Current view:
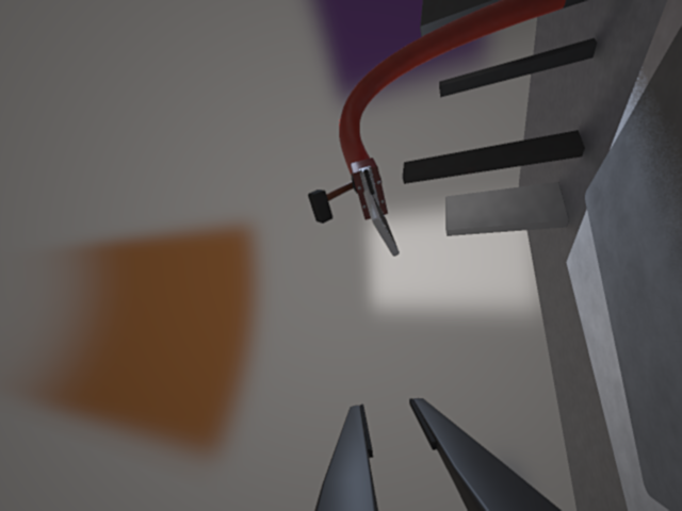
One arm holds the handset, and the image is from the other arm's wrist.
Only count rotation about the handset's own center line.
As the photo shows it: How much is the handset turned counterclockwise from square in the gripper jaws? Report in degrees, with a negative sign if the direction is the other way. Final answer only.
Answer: 15
